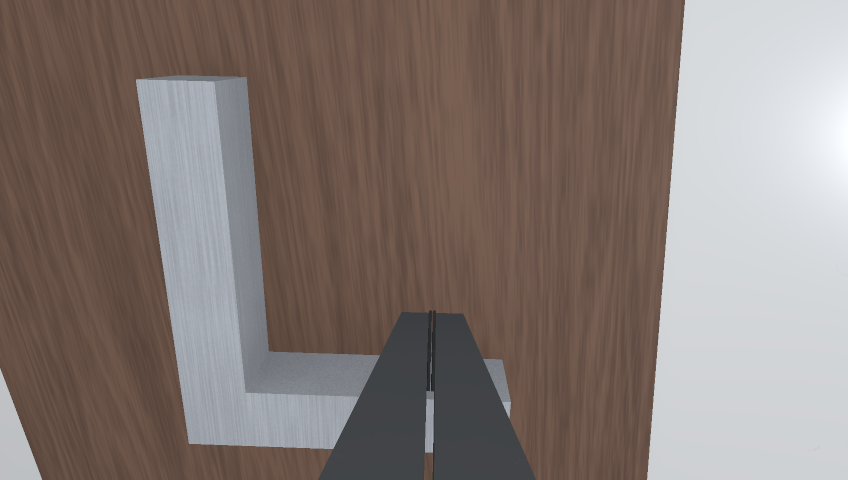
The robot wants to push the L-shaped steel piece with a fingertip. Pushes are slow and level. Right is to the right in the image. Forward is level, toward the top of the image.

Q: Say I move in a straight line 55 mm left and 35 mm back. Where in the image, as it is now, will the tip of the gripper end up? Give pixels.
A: [241, 433]

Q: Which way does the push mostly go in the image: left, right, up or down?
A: left

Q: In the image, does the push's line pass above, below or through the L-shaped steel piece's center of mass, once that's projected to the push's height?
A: Below it

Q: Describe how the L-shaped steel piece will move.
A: It slides, and turns clockwise by about 35° (seen from above).
